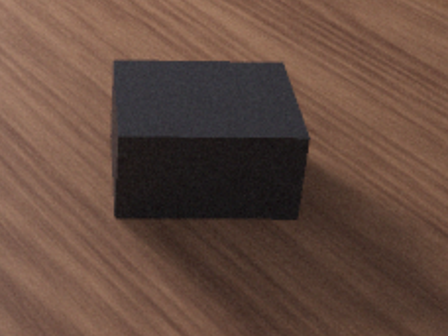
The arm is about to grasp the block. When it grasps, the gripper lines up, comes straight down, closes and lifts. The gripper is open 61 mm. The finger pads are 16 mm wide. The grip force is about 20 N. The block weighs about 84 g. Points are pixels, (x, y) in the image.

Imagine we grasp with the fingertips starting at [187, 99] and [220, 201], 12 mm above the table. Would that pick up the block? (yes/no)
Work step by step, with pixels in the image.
Way in: clear.
The fingers overlap it by 21 mm from their tips.
Width at the pads: 48 mm
Once gripped, the pads press on it about 5° from head-on.
Weight: about 84 g
Center of mass: [202, 137], 1 mm horizontally from the middle of where it's gripped
The pads can hold that.
Answer: yes
